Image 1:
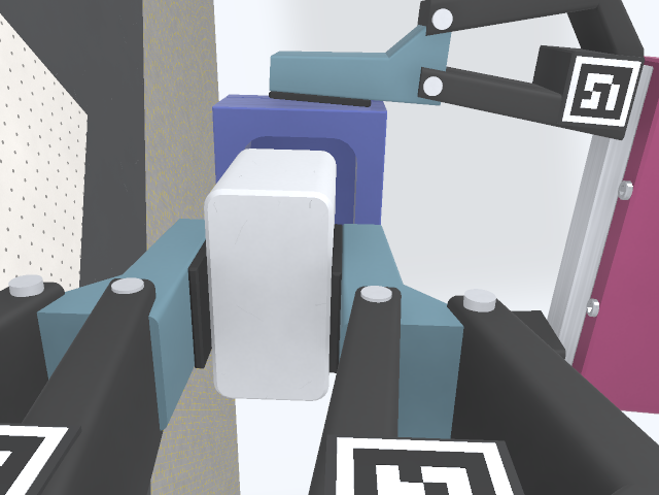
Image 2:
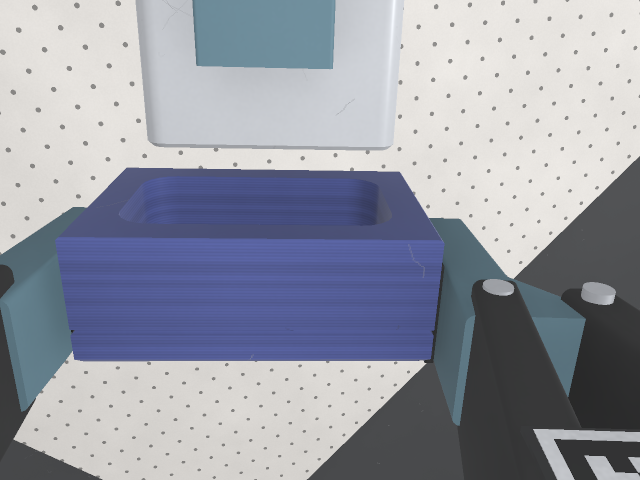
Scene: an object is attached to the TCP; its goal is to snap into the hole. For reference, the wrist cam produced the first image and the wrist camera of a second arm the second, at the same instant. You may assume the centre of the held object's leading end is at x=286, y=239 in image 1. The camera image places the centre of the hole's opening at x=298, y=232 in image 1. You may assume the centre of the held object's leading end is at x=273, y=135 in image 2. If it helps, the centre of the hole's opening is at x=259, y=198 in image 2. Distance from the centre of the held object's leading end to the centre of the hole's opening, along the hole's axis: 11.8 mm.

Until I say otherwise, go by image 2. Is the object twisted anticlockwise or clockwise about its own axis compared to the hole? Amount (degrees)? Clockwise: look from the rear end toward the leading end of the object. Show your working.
Across its leading end, its midline runs from x=162, y=133 to x=382, y=137
Matched to the hole, that would run from x=162, y=133 to x=382, y=137
So it's rolled about 0°
Answer: 0 degrees

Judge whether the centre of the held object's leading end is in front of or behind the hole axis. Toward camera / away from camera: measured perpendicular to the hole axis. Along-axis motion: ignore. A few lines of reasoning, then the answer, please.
Image 2: leading end at x=273, y=135, hole at x=259, y=198
Image 1: leading end at x=286, y=239, hole at x=298, y=232
Let g be the gap along the axis, d the offset away from image 2's camera, and s the offset to the right in image 2
s ≈ 2.7 mm
In image 2 it looks 11.9 mm out along the axis: 0.95 g + 0.32 d = 11.9
In image 1 it looks -2.6 mm across the axis (right is positive): -0.97 d - 0.23 s = -2.6
Solving: g = 11.8 mm, d = 2.0 mm
Answer: Behind

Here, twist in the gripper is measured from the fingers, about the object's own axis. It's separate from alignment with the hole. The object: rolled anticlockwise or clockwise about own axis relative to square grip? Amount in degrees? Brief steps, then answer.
Across its leading end, its midline runs from x=162, y=133 to x=382, y=137
Square in the fingers, that would run from x=162, y=133 to x=382, y=137
So it's rolled about 0°
Answer: 0 degrees
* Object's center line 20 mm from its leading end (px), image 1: x=277, y=273
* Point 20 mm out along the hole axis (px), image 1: x=292, y=262
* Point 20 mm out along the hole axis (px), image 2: x=258, y=93
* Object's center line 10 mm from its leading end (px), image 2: x=273, y=81
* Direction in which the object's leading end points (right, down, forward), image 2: [-0.03, 0.92, 0.38]
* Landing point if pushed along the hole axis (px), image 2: x=273, y=195
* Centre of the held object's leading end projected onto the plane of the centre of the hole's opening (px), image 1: x=290, y=222

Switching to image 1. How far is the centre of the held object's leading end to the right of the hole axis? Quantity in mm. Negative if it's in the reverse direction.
-2.6
